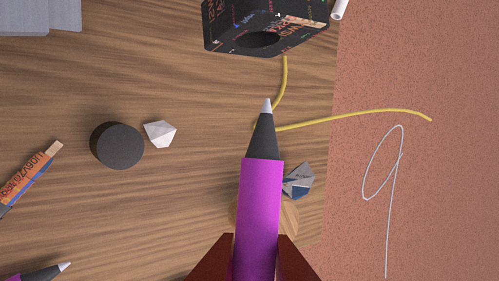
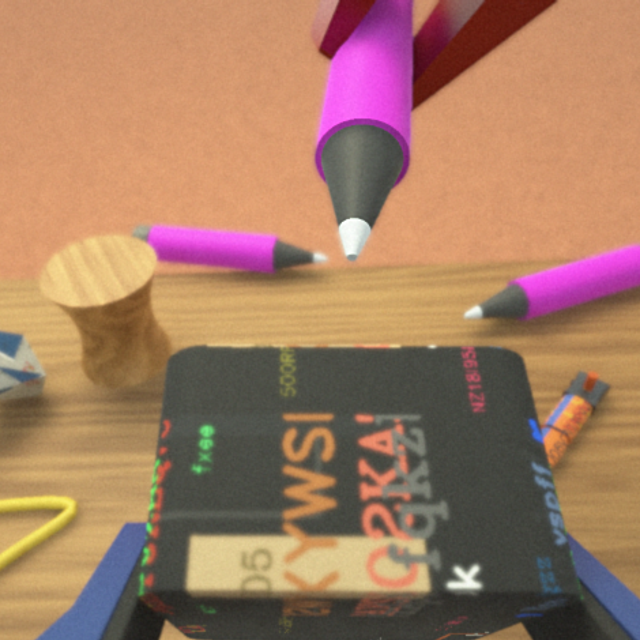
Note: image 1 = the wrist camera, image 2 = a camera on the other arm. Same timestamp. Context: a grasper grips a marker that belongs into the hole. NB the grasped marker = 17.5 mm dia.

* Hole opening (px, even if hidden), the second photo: (348, 431)
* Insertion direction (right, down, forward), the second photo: [-0.01, 0.84, -0.54]
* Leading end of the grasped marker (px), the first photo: (267, 98)
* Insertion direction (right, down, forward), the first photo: [-0.09, -0.99, 0.06]
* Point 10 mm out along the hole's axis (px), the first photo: (259, 62)

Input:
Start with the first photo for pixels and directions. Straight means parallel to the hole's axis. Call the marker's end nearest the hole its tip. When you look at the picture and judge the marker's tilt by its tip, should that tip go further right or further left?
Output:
The tip should go further left.

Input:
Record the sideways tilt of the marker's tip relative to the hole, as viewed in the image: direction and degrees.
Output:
Right, 10°

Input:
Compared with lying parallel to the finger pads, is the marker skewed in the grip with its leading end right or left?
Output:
Right
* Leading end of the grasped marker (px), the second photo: (352, 257)
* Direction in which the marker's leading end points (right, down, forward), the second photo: [-0.15, 0.78, -0.61]
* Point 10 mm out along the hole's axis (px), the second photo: (344, 369)
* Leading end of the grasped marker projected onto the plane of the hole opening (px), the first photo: (261, 35)
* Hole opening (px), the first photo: (257, 40)
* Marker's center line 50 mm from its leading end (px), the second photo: (369, 88)
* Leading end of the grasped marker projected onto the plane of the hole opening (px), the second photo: (363, 415)
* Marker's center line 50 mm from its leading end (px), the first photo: (257, 219)

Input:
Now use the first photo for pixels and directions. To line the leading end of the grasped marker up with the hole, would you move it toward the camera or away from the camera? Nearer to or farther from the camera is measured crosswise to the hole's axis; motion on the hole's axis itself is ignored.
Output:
Away

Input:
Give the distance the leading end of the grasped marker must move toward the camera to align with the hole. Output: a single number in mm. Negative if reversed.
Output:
-5.3

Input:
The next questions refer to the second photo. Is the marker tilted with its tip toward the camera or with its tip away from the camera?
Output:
It's tilted 7° with its tip toward the camera.

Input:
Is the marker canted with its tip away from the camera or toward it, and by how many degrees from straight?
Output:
Tip toward the camera, 7°
